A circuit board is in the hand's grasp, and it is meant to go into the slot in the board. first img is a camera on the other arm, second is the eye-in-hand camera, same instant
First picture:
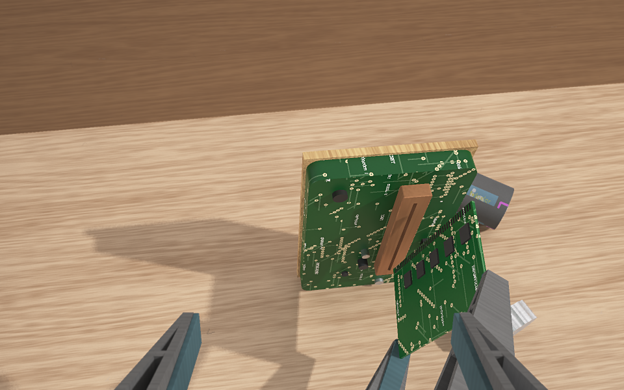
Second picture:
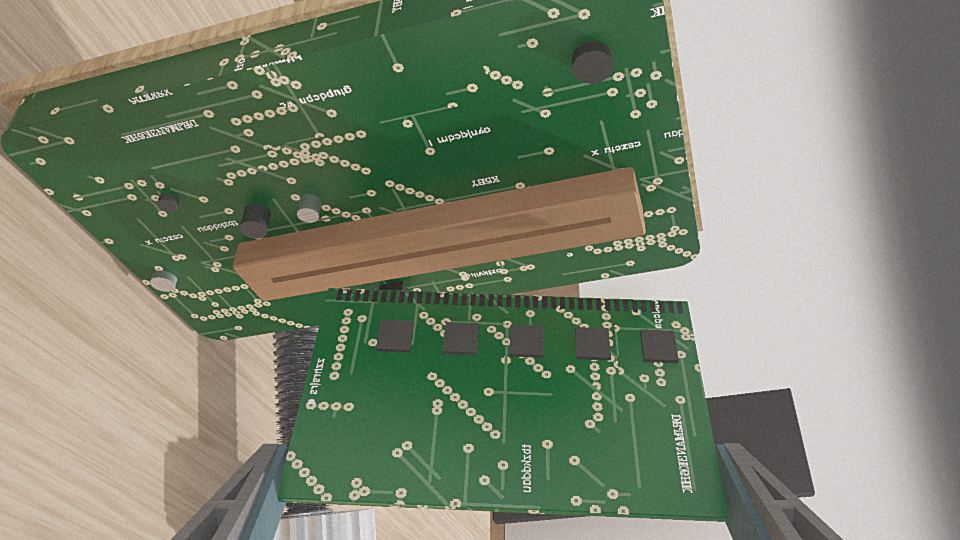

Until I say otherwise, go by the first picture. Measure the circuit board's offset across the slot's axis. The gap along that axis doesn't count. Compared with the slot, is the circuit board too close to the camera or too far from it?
Too close

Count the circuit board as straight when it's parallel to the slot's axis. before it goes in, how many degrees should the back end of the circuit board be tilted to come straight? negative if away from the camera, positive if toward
-3°

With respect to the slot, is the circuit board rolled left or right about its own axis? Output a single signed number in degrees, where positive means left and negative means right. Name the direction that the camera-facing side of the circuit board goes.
-17

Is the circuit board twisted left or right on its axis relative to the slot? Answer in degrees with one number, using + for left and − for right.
-17

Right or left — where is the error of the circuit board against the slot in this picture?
Right
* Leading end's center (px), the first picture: (429, 238)
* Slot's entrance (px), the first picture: (400, 240)
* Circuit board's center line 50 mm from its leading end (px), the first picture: (439, 330)
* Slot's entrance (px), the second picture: (431, 252)
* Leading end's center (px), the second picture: (506, 296)
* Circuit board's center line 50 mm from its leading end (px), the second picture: (500, 495)
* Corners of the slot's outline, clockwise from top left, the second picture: (274, 277), (602, 218), (604, 224), (278, 282)
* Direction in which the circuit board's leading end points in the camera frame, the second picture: [0.05, -0.70, 0.71]
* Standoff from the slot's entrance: 7 mm
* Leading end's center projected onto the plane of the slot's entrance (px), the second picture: (507, 271)
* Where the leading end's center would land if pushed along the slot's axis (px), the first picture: (426, 226)
